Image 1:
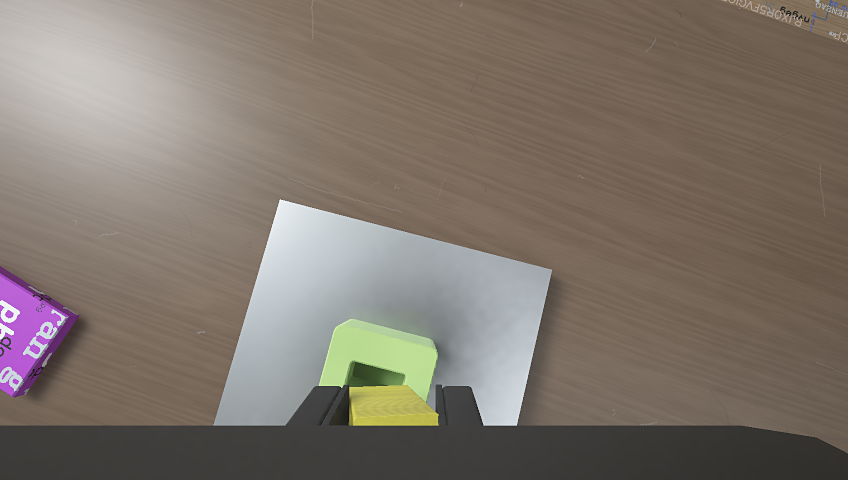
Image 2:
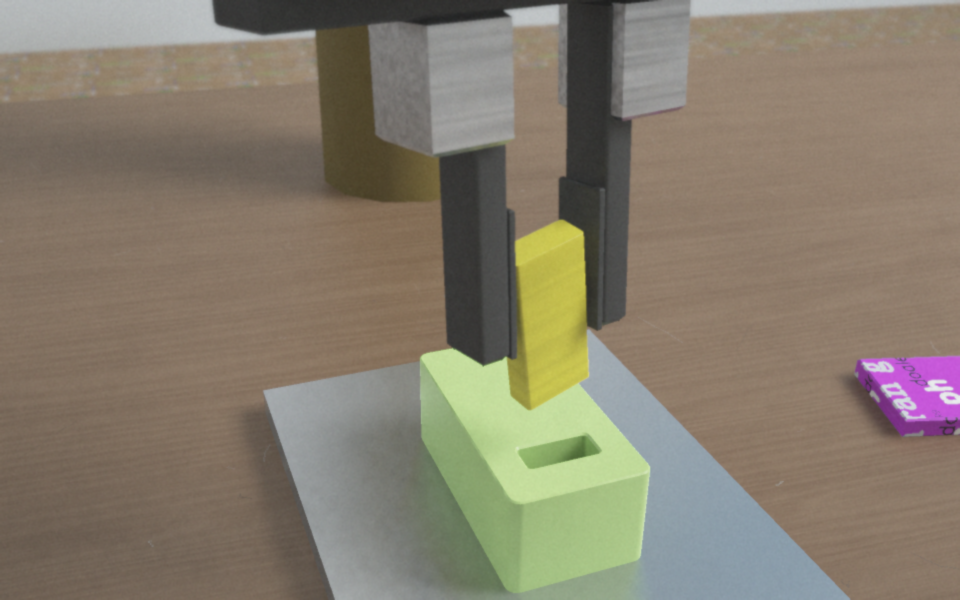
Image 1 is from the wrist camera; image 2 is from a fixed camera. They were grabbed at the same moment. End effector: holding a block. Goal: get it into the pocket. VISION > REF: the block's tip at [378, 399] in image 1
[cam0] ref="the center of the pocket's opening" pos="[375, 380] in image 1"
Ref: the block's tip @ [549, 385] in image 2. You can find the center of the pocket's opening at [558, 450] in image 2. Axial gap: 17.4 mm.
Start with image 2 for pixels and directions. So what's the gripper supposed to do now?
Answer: Swing the block's rear end 5° right and 9° away from the camera, pivoting on its leading end. Roll it 14° clockwise, as seen from its rear end. Move the block 3 mm right. Then slide it straight in.
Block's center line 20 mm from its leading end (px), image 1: [386, 415]
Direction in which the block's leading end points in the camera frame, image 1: [-0.20, 0.16, 0.97]
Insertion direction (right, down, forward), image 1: [-0.03, 0.10, 0.99]
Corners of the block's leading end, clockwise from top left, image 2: [508, 394], [569, 360], [590, 376], [529, 411]
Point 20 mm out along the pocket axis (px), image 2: [562, 375]
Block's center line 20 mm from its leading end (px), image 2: [544, 313]
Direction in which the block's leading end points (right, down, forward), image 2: [0.09, 0.80, 0.59]
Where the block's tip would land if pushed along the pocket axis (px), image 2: [546, 449]
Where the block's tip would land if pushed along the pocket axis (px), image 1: [382, 386]
